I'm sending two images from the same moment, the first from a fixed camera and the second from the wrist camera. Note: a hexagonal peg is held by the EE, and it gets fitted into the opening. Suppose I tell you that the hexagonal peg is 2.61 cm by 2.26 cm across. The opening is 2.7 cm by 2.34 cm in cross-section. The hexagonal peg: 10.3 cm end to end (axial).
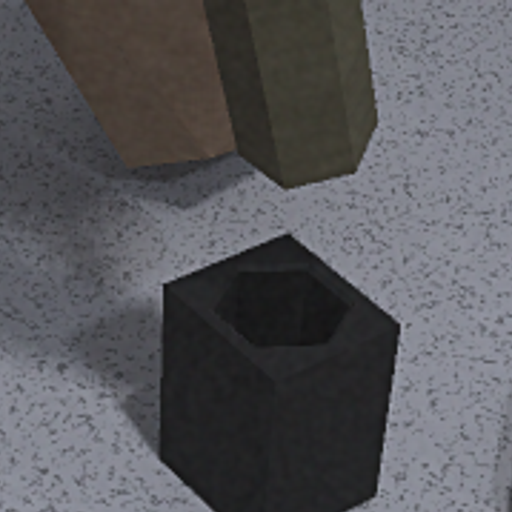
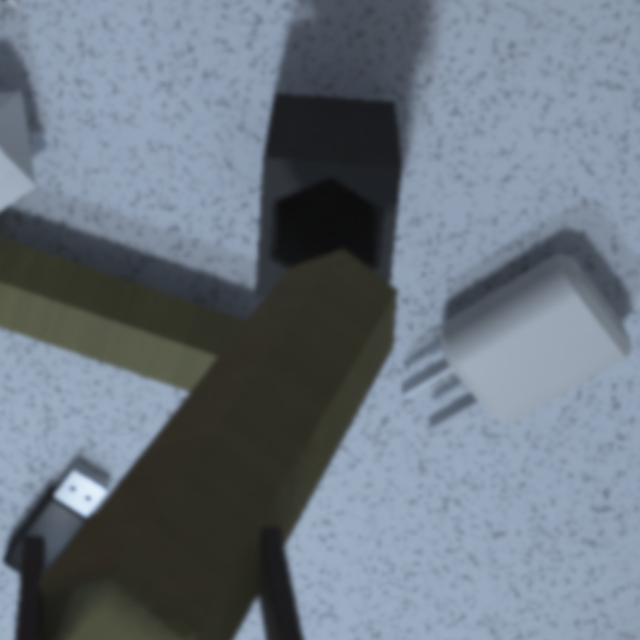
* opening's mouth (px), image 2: (326, 233)

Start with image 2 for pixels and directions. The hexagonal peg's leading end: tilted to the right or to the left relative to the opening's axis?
right

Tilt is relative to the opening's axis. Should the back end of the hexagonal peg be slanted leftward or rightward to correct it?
It should be slanted rightward.

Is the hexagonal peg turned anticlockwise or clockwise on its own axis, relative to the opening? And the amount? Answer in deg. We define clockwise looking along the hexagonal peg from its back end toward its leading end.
1.3 deg anticlockwise

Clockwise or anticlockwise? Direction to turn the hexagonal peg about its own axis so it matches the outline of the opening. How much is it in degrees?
1.3 deg clockwise
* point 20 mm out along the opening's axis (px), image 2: (325, 273)
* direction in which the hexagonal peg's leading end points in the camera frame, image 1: [0.12, 0.49, 0.86]
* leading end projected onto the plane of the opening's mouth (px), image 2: (343, 233)
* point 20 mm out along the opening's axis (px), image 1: (289, 217)
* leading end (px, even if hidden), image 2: (342, 305)
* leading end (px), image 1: (309, 142)
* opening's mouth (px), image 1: (282, 304)
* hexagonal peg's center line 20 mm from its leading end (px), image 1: (293, 56)
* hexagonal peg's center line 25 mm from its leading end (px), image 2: (303, 364)
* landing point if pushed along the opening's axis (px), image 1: (295, 296)
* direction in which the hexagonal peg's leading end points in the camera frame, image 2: [0.39, -0.32, 0.86]

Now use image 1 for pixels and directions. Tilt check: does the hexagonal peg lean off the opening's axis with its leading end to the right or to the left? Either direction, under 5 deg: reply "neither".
right
